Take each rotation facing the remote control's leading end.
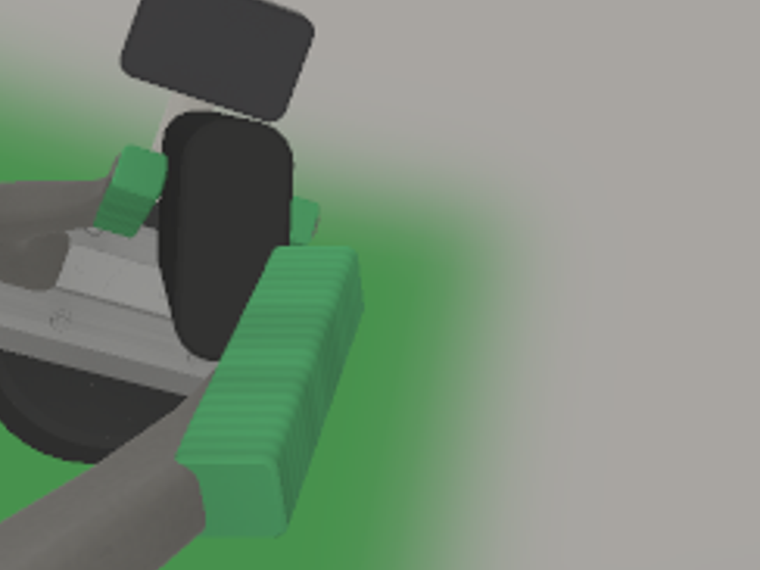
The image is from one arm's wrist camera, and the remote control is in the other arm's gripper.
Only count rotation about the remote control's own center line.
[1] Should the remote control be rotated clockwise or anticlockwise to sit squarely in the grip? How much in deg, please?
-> clockwise, 16 deg
